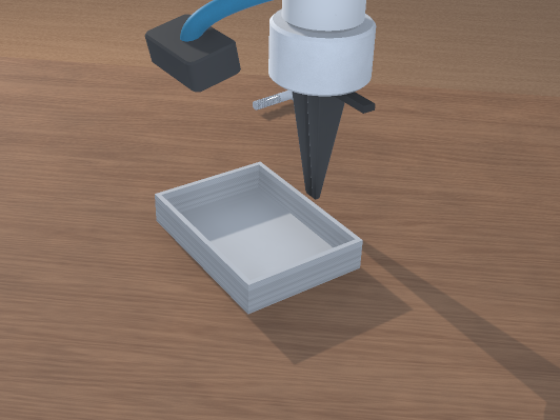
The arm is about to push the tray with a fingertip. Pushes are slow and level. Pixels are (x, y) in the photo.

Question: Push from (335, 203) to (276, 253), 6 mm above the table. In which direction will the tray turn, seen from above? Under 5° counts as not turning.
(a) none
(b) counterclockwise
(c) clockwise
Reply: c
